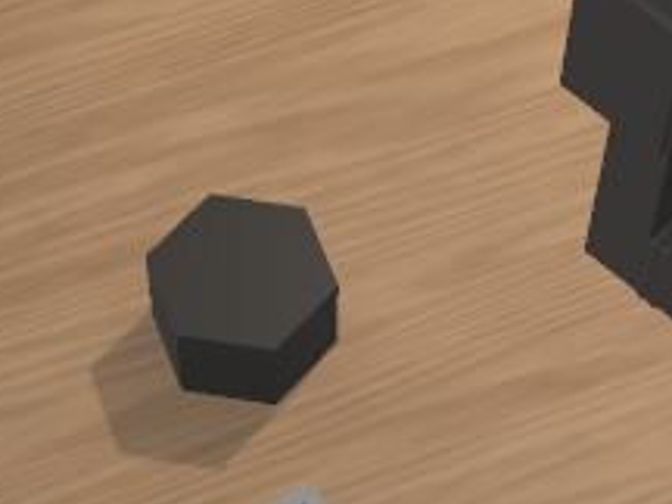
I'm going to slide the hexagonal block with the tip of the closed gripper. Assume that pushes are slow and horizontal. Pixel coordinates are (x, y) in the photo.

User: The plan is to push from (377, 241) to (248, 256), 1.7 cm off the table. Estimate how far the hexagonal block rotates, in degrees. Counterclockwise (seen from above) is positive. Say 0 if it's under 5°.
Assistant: 29
